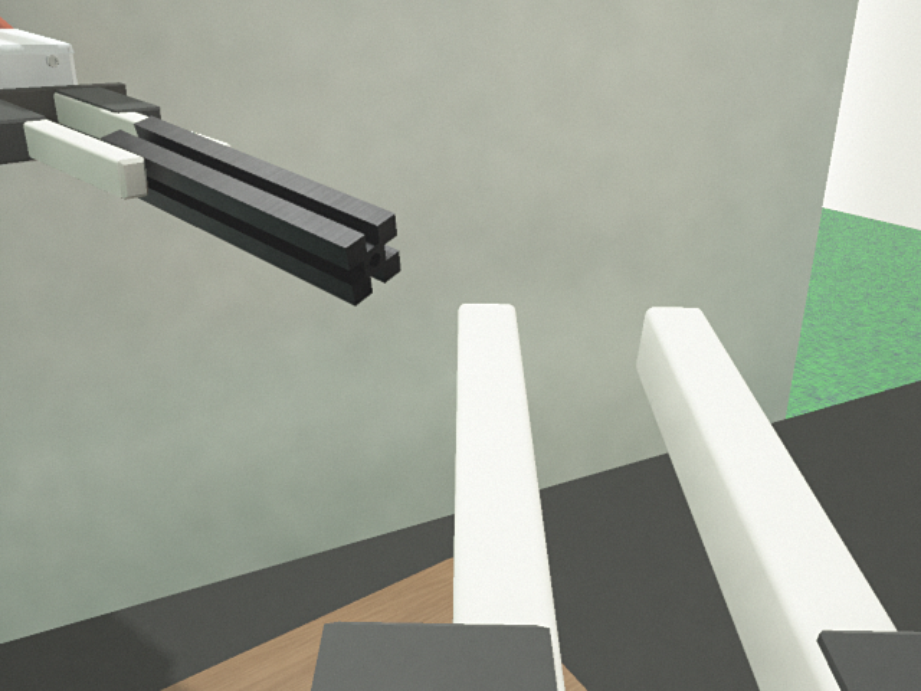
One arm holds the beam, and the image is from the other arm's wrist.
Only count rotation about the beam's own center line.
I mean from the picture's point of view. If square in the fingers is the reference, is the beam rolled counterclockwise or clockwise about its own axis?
counterclockwise
